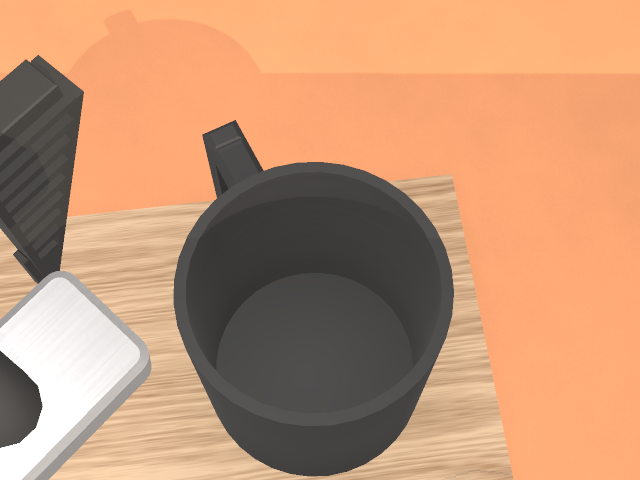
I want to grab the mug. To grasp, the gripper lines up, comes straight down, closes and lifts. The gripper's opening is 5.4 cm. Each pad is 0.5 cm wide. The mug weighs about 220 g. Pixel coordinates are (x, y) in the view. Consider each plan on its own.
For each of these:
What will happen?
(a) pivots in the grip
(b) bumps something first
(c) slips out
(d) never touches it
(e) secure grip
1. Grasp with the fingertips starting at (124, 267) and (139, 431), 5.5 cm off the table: d
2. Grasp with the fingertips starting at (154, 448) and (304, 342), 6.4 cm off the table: e
